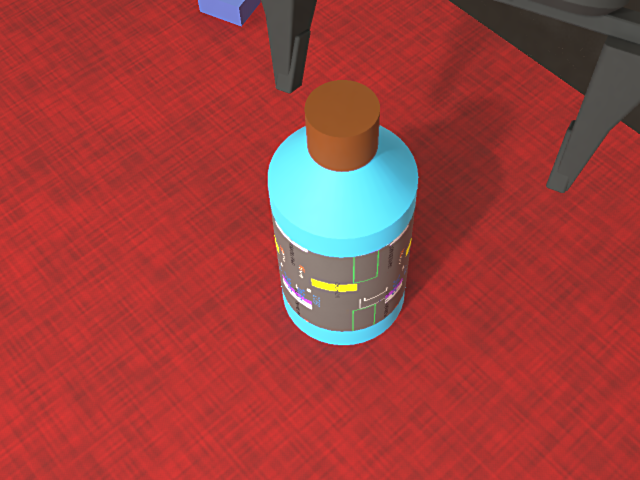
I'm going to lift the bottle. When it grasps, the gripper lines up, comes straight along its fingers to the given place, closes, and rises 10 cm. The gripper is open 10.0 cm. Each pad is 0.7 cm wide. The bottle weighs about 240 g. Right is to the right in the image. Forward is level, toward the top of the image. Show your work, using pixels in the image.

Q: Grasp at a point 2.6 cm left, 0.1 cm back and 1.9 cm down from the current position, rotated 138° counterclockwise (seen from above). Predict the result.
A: Open fingertips: (300, 80) and (397, 273)
Their height above the table: 11.6 cm
Way in: clear.
The fingers overlap it by 2.6 cm from their tips.
Width at the pads: 2.8 cm
Once gripped, the pads press on it about 30° from head-on.
Weight: about 240 g
Center of mass: (343, 228)
The pads can hold that.
Answer: It's held firmly, and lifts cleanly.
